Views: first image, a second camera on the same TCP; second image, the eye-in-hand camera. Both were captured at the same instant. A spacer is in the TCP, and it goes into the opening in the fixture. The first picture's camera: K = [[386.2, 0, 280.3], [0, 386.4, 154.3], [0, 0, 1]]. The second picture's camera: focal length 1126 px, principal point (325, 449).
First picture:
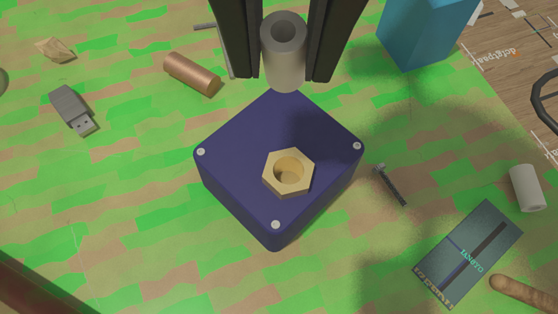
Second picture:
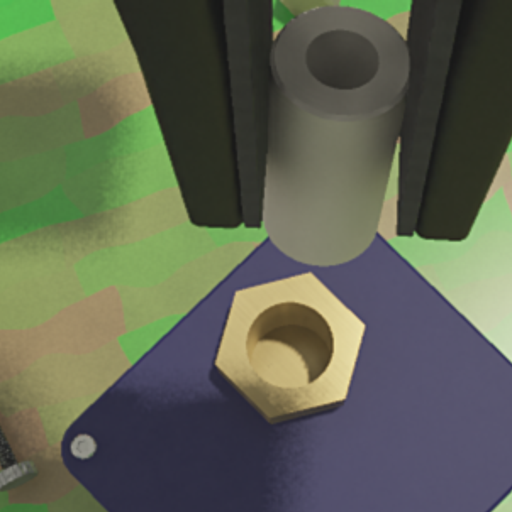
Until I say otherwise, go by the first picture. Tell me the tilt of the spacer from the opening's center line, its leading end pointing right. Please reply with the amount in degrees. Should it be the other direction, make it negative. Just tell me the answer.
+2.5

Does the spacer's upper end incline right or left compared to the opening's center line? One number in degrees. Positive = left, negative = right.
+2.5

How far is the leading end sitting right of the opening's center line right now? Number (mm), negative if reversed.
-5

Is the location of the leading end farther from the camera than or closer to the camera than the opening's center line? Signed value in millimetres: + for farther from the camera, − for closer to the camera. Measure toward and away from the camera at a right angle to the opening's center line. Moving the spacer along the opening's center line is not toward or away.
+1

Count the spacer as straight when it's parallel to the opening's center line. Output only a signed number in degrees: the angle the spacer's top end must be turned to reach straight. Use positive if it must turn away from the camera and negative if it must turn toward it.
14.1

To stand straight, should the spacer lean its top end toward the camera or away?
away
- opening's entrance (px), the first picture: (288, 170)
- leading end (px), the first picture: (285, 74)
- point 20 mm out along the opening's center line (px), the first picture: (290, 152)
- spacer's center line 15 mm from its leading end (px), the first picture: (284, 53)
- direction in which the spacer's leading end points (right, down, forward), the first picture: [0.03, 0.24, 0.97]
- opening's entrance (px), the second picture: (290, 344)
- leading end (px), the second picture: (320, 214)
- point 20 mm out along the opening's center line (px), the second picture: (288, 319)
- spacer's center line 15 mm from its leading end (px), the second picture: (331, 139)
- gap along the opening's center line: 77 mm
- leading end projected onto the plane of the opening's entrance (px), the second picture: (316, 350)
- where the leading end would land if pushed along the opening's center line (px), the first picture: (279, 168)

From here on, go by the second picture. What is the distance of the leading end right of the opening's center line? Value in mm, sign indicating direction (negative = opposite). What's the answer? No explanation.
+5

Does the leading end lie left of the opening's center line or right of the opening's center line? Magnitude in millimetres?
5 mm right

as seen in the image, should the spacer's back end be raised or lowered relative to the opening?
it should be lowered.

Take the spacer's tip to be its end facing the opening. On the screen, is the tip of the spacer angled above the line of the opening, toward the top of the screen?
No
